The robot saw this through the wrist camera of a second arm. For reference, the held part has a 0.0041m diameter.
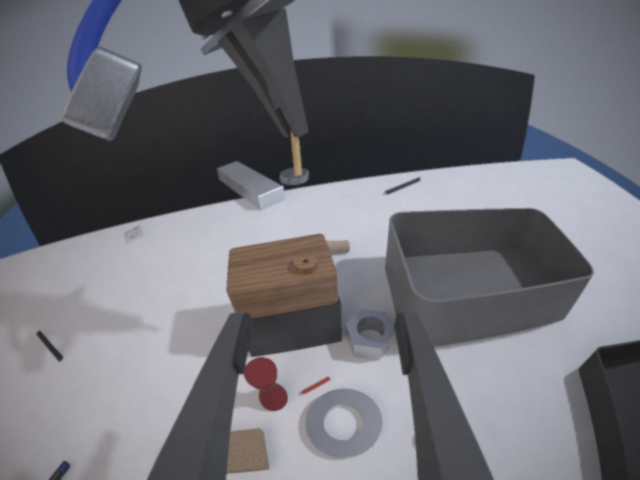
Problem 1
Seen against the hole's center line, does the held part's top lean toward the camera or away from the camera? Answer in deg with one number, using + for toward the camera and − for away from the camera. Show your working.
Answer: Bottom at (298, 175)
20 mm back along its center line: (295, 142)
If it were straight, that would be at (295, 143)
The difference has a component of 2.3 px away from the camera
At about 0.52 px/mm, that's 2.3 / 0.52 = 4.4 mm
Its top leans asin(4.4 / 20) = 13° that way, so its bottom points toward the camera
Answer: -13
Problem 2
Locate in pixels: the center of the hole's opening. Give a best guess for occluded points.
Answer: (305, 260)
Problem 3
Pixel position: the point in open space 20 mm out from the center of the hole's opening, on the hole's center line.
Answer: (302, 238)
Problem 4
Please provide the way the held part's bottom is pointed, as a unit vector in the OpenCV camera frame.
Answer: [0.07, 0.91, 0.40]
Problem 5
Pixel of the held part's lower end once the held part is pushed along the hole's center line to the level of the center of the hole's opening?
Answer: (307, 258)
